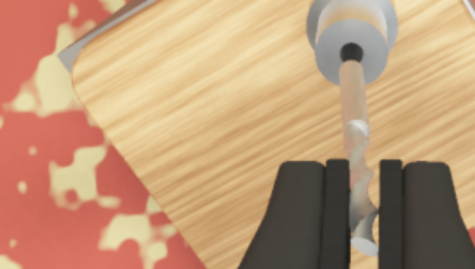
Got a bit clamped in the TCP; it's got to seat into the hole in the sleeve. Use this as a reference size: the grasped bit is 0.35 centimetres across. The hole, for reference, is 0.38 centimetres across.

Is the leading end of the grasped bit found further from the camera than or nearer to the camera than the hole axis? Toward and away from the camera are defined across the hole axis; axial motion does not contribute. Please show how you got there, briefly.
Leading end at (351, 70), hole at (351, 54)
Gap along the axis ≈ 11.5 mm
Pushed straight in, it lands at (351, 44)
Its miss has a component of 9.8 px nearer to the camera
Scale that way ≈ 6.05 px/mm
Offset = 9.8 / 6.05 = 1.6 mm
Final answer: Nearer

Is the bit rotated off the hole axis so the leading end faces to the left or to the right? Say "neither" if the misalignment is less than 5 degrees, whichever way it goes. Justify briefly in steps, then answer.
Leading end at (351, 70)
30 mm back along its center line: (358, 162)
If it were straight, that would be at (349, 162)
The difference has a component of 9.8 px to the right
At about 8.61 px/mm, that's 9.8 / 8.61 = 1.1 mm
Its back end leans asin(1.1 / 30) = 2° that way, so its leading end points to the left
Final answer: neither
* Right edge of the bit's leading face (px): (363, 70)
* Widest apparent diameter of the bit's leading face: 24 px
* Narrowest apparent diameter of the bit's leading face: 22 px
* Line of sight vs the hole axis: 20 degrees
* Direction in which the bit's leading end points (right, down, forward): [-0.07, -0.33, 0.94]
